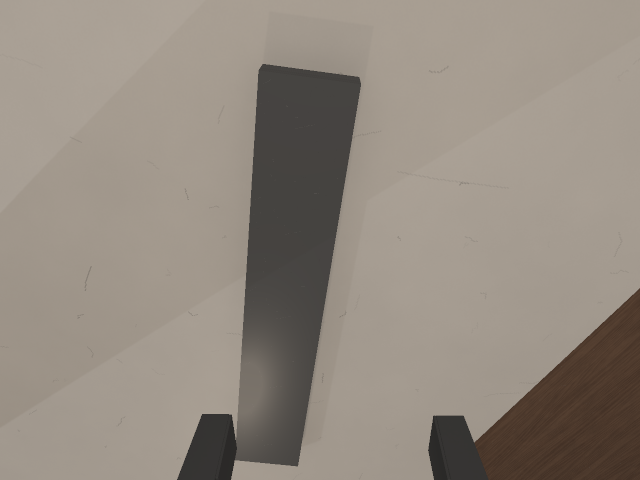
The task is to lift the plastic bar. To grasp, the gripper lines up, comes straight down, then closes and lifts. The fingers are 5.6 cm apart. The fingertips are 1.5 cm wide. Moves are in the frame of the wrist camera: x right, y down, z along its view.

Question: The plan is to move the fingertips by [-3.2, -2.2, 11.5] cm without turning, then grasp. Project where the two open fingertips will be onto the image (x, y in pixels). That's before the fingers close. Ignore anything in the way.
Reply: [212, 303] and [318, 304]

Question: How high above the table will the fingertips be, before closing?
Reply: 0.8 cm

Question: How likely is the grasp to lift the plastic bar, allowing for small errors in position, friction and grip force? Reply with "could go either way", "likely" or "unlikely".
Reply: unlikely

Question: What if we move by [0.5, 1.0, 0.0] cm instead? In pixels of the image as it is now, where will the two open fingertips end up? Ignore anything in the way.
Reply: [253, 467] and [449, 469]

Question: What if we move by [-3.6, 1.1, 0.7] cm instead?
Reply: [117, 458] and [303, 460]
